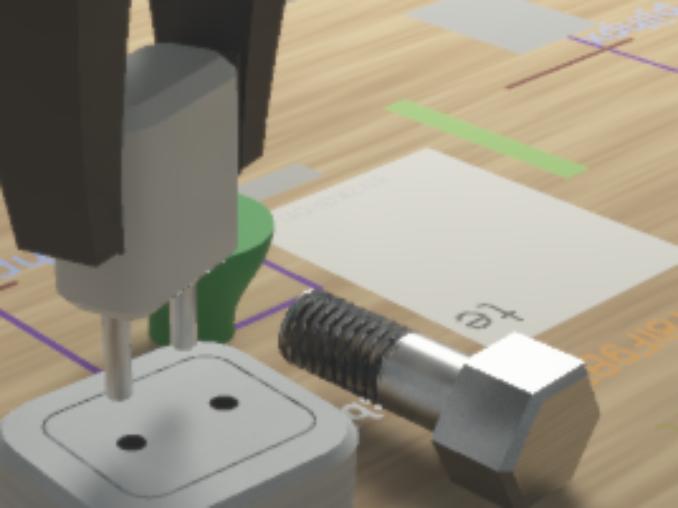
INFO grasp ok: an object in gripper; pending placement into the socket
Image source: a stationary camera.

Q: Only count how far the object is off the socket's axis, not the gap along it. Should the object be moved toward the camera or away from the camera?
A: toward the camera

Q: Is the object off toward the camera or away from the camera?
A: away from the camera

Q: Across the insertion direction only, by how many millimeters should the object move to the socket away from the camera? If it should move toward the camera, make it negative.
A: -4 mm

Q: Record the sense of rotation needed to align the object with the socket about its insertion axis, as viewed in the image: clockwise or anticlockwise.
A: clockwise

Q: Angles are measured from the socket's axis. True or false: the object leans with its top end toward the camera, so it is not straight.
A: False

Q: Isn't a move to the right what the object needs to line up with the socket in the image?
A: Yes
